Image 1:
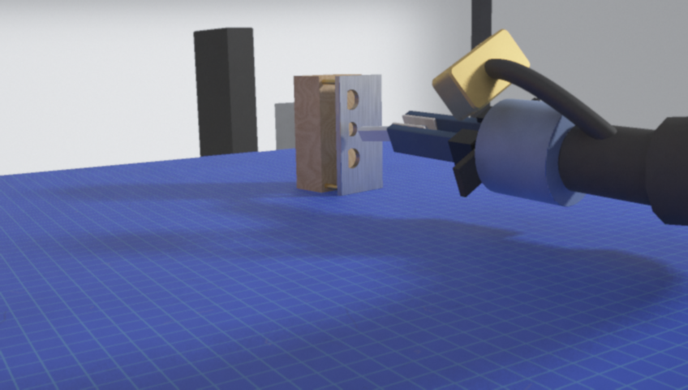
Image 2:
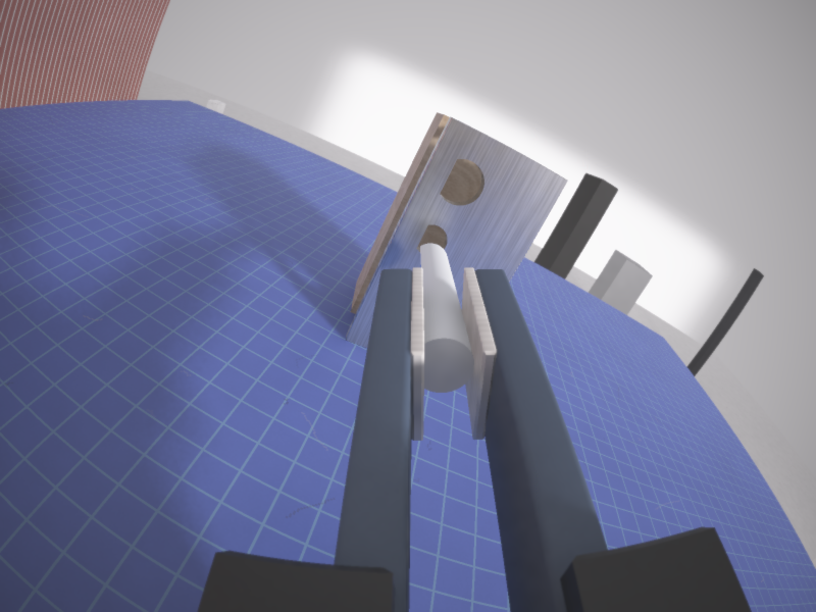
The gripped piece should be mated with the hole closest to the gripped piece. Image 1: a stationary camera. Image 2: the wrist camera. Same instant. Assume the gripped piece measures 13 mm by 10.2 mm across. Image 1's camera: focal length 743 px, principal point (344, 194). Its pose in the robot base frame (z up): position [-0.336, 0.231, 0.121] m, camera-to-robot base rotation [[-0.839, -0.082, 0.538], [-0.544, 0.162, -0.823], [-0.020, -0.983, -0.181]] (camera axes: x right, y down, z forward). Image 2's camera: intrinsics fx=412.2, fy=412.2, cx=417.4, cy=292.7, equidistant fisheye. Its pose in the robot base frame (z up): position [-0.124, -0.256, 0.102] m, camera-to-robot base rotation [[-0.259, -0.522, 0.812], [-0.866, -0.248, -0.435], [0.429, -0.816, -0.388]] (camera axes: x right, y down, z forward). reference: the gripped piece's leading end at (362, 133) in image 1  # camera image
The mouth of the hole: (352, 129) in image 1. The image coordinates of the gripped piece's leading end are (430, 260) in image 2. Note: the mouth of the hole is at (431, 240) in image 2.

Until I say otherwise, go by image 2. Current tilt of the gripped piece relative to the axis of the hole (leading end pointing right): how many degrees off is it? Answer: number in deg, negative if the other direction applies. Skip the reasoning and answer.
+1
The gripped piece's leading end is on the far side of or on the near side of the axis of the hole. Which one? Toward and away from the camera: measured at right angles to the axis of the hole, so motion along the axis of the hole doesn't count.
Far side
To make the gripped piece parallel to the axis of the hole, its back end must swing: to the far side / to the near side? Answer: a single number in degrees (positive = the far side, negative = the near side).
+6
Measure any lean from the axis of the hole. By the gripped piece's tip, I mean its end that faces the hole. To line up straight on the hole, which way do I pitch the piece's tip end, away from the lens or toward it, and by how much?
Toward the lens, 6°
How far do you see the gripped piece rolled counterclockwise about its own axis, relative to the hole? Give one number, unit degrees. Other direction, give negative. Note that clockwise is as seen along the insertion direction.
+25
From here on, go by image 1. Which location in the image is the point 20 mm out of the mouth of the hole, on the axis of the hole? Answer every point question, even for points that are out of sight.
(368, 130)
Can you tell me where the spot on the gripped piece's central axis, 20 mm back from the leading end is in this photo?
(377, 133)
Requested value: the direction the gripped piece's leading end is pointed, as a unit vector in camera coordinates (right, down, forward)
[-0.62, -0.06, 0.78]
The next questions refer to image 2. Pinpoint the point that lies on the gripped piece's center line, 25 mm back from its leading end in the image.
(432, 282)
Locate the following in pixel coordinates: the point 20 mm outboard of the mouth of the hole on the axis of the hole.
(435, 259)
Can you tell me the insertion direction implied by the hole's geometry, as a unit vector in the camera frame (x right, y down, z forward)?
[-0.05, -0.45, 0.89]
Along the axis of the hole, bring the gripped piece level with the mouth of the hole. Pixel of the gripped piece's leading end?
(427, 247)
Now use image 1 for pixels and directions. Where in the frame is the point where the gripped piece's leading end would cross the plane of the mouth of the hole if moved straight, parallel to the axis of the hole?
(352, 133)
